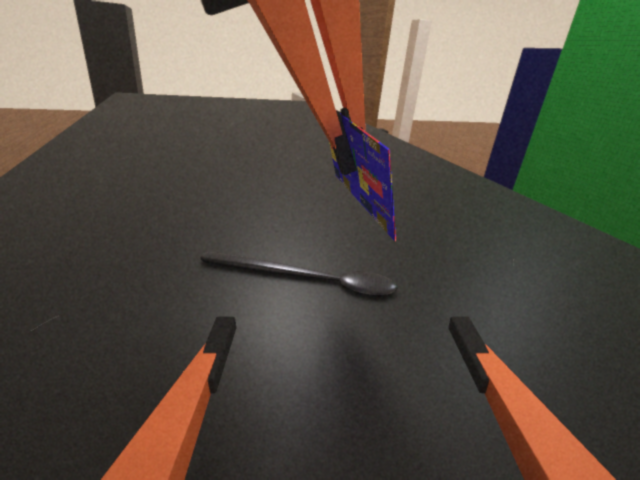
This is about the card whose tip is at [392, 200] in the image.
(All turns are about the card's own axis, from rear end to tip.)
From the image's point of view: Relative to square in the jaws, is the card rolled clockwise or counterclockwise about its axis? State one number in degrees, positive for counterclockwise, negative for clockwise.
-3
